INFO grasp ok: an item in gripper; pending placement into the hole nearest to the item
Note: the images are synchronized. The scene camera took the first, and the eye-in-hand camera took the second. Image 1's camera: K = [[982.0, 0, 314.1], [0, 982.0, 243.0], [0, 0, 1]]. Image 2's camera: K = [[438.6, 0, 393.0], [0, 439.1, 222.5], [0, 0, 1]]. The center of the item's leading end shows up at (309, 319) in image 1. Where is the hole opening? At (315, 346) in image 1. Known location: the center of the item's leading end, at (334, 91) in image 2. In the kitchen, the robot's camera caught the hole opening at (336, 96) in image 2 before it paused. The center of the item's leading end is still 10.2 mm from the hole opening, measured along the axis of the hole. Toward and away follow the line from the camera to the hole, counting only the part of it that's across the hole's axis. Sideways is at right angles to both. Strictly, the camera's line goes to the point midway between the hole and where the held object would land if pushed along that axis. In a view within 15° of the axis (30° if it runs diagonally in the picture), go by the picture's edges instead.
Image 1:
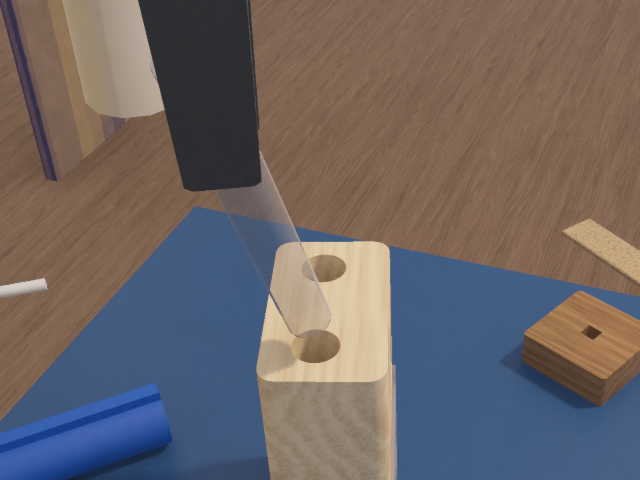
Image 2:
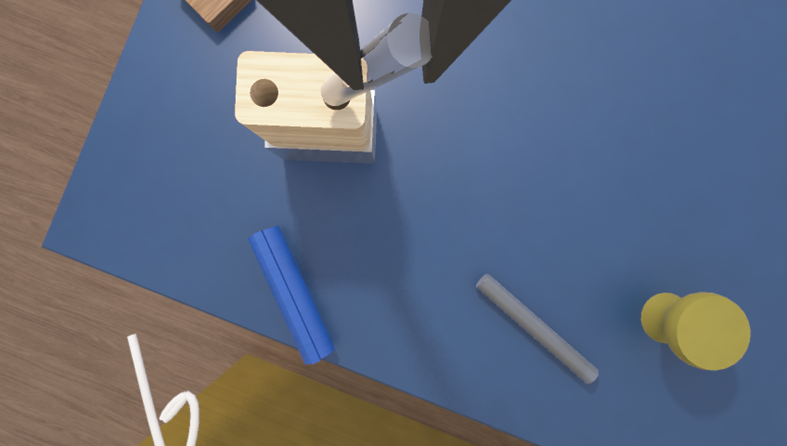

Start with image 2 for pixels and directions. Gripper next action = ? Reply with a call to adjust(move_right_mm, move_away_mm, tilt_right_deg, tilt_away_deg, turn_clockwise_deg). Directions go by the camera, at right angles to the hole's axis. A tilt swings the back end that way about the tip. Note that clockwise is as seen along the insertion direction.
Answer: adjust(0.4, 1.1, -13, 17, 0)
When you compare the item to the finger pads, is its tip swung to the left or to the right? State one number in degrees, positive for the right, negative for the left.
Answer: -17.3
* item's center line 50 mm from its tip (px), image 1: (258, 215)
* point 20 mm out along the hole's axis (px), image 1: (311, 292)
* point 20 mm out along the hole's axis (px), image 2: (331, 82)
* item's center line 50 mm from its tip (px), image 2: (360, 74)
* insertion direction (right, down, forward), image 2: [0.00, 0.02, 1.00]
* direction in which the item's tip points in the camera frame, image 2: [-0.32, -0.15, 0.94]
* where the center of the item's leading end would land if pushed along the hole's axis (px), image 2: (336, 98)
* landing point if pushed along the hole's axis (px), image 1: (311, 346)
